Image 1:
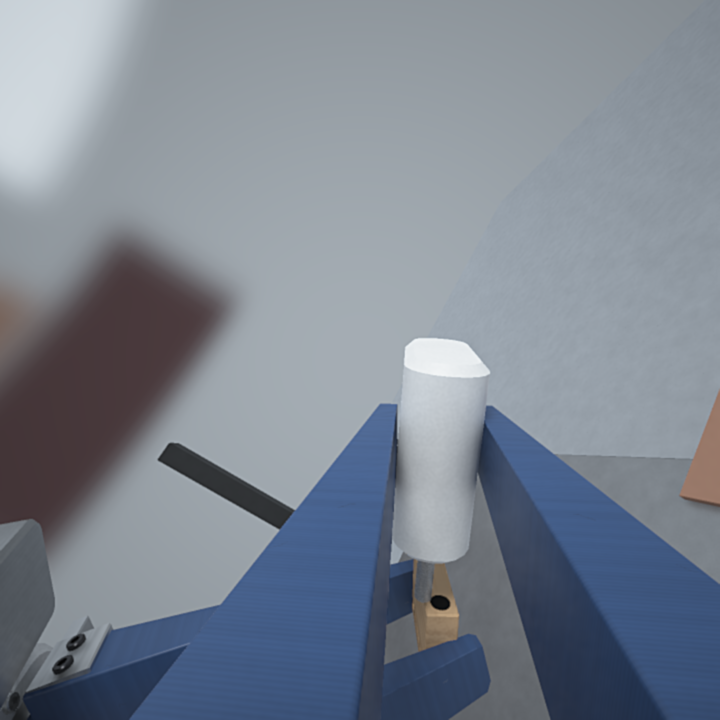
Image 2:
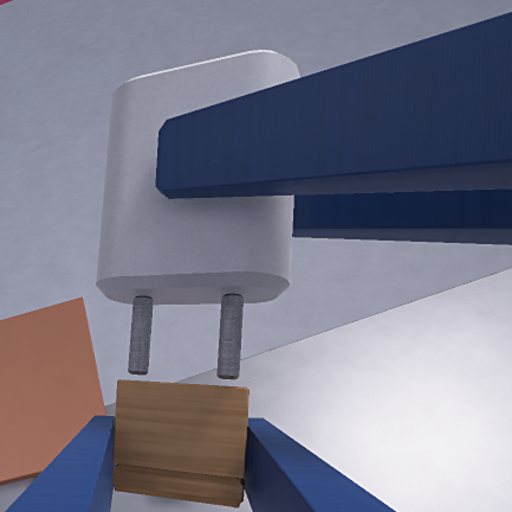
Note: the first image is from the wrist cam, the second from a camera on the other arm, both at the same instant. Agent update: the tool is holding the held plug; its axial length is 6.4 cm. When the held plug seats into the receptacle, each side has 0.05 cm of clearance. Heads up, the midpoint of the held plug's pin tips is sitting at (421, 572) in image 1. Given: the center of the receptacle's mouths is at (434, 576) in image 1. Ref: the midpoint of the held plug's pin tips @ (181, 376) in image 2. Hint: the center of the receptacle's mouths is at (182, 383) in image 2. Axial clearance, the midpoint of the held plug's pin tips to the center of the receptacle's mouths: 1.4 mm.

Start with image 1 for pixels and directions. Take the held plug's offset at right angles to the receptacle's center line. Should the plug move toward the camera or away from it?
away

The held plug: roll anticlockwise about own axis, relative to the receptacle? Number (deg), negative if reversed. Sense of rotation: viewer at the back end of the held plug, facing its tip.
-6

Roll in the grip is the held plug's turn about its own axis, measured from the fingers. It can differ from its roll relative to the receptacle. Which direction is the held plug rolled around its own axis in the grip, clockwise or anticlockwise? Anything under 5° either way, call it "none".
none

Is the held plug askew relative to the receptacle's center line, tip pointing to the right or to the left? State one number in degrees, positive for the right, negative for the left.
-3

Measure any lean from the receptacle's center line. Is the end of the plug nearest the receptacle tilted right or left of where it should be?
left

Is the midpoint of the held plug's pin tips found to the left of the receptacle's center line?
Yes

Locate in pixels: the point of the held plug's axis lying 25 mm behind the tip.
(429, 491)

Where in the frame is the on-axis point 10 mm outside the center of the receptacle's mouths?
(435, 544)

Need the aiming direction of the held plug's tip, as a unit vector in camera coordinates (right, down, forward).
[-0.05, 0.98, 0.20]

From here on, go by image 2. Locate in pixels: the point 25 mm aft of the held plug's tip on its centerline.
(188, 258)

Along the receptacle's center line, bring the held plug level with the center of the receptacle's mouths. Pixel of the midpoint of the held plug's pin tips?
(180, 383)

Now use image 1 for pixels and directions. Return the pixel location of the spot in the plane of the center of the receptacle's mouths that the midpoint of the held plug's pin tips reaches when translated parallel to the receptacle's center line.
(421, 576)
